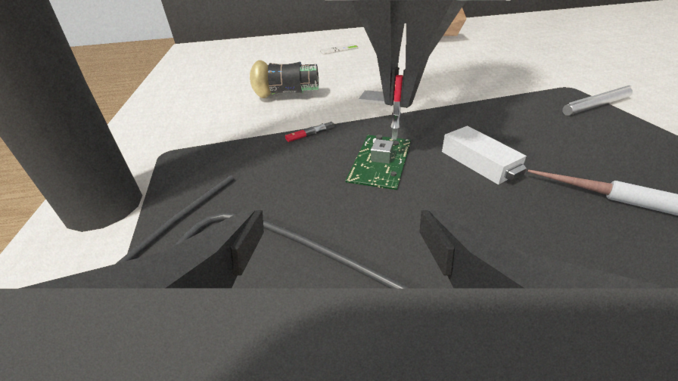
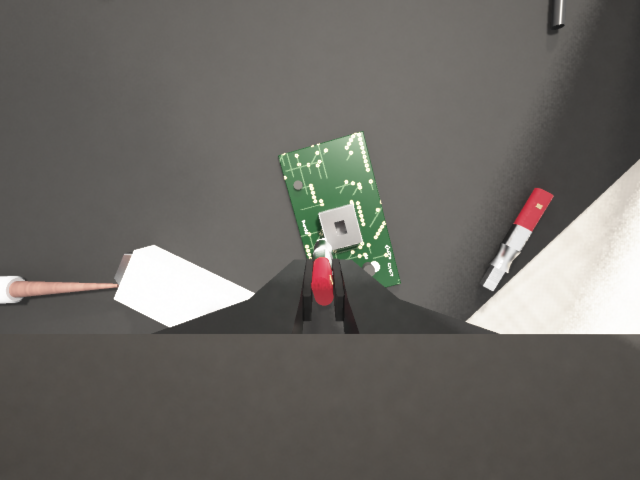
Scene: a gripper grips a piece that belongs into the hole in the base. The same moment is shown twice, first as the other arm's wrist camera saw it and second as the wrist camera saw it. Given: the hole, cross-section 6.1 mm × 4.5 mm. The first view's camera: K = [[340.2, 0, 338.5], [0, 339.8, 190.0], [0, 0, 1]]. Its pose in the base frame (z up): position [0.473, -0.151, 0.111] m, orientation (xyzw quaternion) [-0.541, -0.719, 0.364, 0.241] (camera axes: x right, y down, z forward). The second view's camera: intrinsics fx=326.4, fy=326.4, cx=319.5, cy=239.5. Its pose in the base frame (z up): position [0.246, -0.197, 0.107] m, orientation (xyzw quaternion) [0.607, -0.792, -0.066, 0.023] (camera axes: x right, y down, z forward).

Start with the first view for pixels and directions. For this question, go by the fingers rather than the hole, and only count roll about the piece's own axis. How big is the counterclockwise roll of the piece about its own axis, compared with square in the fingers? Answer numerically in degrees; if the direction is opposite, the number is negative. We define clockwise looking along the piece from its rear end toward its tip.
17

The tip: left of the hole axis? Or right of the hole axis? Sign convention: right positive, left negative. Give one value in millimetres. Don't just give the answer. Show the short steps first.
Tip at (394, 138), hole at (382, 145)
Gap along the axis ≈ 5.0 mm
Pushed straight in, it lands at (394, 143)
Its miss has a component of 11.6 px right
Scale that way ≈ 1.22 px/mm
Offset = 11.6 / 1.22 = 9.5 mm
=> 9.5

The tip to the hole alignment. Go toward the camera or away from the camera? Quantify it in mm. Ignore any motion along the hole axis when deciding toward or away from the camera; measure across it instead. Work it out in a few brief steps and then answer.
Tip at (394, 138), hole at (382, 145)
Gap along the axis ≈ 5.0 mm
Pushed straight in, it lands at (394, 143)
Its miss has a component of 1.8 px away from the camera
Scale that way ≈ 0.62 px/mm
Offset = 1.8 / 0.62 = 2.9 mm
=> Toward, 2.9 mm

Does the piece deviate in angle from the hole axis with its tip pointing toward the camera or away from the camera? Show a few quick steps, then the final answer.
If it were straight, the piece would be seen about 60° from end-on
It's seen about 67° from end-on
Its rear end leans 67 - 60 = 7° away from the camera, so its tip points toward the camera
=> Toward
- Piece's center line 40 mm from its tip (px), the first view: (398, 89)
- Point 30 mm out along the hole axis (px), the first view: (383, 111)
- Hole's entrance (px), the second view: (340, 227)
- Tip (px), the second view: (323, 244)
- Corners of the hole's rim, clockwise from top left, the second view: (333, 222), (343, 219), (347, 233), (337, 236)
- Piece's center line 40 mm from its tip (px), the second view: (322, 278)
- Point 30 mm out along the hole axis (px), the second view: (342, 236)
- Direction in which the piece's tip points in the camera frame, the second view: [0.02, -0.25, 0.97]
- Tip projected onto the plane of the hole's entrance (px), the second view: (323, 243)

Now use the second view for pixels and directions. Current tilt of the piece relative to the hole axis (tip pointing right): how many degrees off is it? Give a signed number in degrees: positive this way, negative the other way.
-2

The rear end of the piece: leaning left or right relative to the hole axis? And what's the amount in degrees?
Right, 2 deg
